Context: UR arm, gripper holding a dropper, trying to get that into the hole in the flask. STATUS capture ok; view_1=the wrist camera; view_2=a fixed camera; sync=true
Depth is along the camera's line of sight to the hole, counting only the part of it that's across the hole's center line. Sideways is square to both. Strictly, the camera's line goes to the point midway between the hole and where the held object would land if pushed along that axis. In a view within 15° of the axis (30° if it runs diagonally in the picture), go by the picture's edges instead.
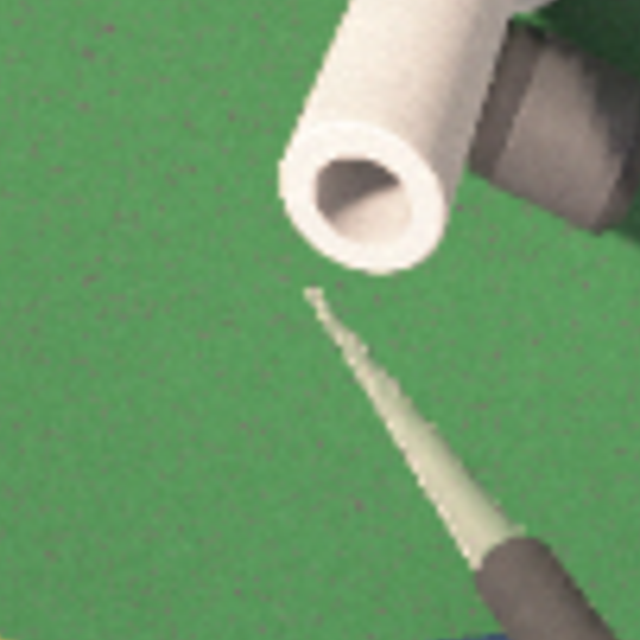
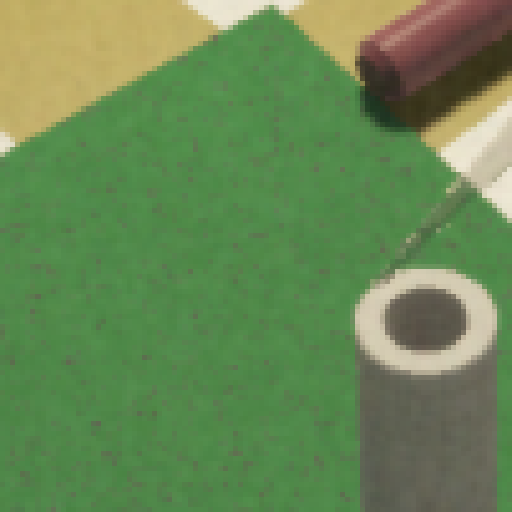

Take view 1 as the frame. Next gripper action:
Swing the dropper's rear end 23.8° left and 20.6° away from the camera, pivoting on its leading end. Move the dropper 5.8 mm toward the camera. Then slide it straight in.
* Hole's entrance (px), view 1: [363, 201]
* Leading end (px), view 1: [311, 292]
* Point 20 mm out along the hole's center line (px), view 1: [320, 318]
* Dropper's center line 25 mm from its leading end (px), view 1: [397, 411]
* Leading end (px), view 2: [377, 284]
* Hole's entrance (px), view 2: [426, 319]
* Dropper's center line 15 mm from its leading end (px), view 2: [446, 211]
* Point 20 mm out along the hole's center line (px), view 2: [423, 197]
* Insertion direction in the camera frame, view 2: [0.01, 0.78, 0.62]
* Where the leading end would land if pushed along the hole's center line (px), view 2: [379, 340]
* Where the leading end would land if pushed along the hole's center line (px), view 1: [331, 240]

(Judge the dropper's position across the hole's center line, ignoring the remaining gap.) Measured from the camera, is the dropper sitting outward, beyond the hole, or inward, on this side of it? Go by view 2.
Inward

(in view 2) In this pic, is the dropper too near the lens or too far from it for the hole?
Too near
